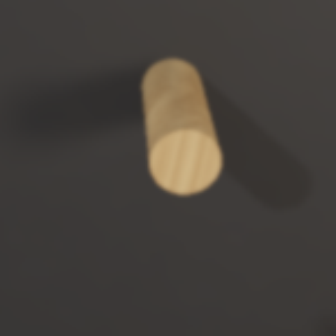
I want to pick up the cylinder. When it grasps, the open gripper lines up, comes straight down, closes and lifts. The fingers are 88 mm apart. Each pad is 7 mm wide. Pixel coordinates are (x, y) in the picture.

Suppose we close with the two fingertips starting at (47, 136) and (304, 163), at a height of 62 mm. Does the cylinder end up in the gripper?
Yes.
